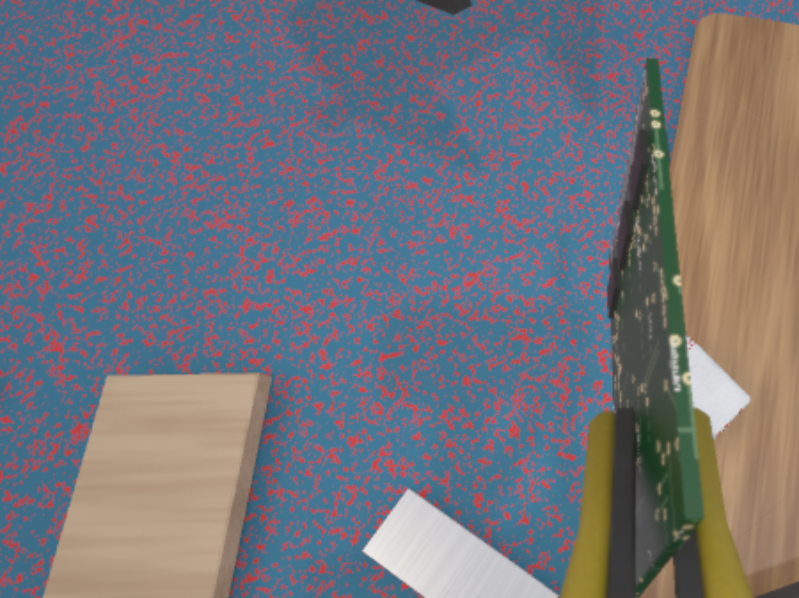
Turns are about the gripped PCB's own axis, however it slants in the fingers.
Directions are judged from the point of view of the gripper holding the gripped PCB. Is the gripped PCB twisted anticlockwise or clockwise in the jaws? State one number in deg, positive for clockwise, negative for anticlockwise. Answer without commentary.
10
